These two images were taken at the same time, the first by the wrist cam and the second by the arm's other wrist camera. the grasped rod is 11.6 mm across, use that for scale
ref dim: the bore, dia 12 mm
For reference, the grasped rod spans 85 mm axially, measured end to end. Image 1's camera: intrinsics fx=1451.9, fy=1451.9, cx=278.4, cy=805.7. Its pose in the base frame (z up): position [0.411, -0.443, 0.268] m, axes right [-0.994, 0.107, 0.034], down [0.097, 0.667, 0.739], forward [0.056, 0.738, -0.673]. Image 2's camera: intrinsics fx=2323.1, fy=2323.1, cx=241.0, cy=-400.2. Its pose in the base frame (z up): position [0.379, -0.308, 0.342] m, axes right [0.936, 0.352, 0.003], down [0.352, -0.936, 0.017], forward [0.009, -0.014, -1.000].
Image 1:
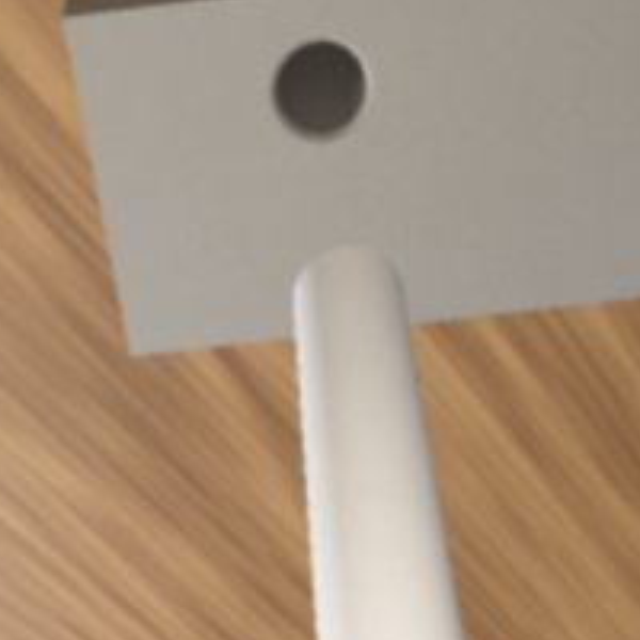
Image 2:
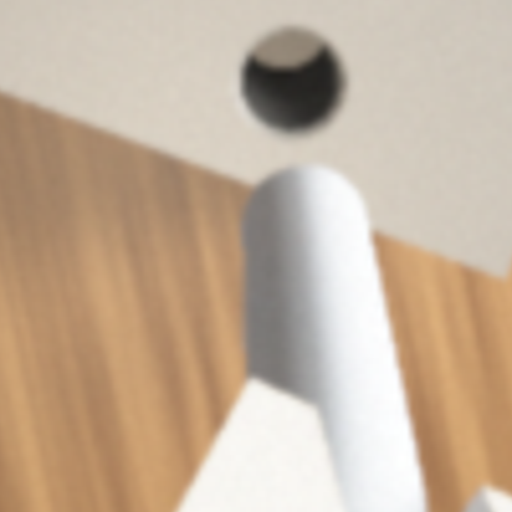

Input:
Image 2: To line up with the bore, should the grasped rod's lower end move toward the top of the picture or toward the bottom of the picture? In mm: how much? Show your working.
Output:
Tip at (302, 226), bore at (290, 83)
Gap along the axis ≈ 56.2 mm
Pushed straight in, it lands at (288, 90)
Its miss has a component of 7.3 px toward the bottom of the picture
Scale that way ≈ 8.41 px/mm
Offset = 7.3 / 8.41 = 0.9 mm
So: Up, 0.9 mm

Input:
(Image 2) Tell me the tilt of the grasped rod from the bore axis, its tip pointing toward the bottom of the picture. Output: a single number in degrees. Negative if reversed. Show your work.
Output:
Tip at (302, 226)
50 mm back along its center line: (326, 425)
If it were straight, that would be at (323, 423)
The difference has a component of 2.3 px toward the bottom of the picture
At about 13.67 px/mm, that's 2.3 / 13.67 = 0.2 mm
Its back end leans asin(0.2 / 50) = 0° that way
So: 0
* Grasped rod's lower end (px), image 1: (348, 298)
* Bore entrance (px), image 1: (322, 90)
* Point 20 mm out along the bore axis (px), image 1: (330, 156)
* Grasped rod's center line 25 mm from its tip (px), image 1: (364, 430)
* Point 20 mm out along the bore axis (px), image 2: (294, 124)
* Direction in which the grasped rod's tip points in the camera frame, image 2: [-0.01, -0.02, 1.00]
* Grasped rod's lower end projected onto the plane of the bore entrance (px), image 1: (320, 84)
